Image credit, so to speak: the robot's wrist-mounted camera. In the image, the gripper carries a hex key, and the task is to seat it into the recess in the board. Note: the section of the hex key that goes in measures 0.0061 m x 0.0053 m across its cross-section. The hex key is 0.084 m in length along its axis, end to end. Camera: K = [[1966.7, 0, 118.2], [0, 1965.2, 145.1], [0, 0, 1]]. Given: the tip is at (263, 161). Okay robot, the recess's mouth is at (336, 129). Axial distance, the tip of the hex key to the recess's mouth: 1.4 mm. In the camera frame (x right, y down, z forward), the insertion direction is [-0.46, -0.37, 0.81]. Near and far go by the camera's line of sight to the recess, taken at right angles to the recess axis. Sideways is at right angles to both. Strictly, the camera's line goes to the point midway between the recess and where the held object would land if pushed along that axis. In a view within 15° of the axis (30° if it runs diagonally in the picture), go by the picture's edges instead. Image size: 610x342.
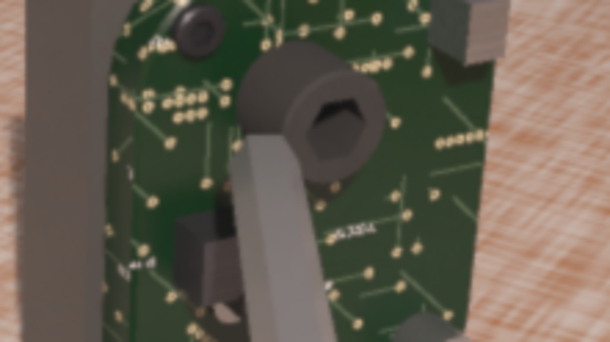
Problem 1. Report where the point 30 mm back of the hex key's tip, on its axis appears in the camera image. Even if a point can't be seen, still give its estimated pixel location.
(291, 326)
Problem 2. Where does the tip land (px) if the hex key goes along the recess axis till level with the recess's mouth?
(255, 155)
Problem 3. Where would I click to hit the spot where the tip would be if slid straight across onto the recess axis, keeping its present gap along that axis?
(344, 135)
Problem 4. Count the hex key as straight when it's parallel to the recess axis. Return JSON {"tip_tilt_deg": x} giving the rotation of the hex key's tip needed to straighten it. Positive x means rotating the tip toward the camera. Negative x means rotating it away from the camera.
{"tip_tilt_deg": 22}
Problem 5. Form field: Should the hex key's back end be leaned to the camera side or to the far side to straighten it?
The back end should be leaned 22° to the far side.
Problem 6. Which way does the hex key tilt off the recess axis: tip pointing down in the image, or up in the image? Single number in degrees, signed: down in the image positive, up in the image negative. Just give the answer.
-16
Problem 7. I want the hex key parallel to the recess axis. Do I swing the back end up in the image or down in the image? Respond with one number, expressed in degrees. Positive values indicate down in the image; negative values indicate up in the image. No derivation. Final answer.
-16
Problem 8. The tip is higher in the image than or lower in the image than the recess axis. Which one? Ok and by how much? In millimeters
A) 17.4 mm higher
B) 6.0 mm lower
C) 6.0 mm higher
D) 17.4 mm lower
B
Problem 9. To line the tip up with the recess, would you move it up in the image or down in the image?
up
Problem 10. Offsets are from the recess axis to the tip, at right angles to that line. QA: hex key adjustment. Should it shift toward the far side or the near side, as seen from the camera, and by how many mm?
Far side, 5.9 mm
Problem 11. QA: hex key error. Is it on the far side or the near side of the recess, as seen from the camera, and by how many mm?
Near side, 5.9 mm
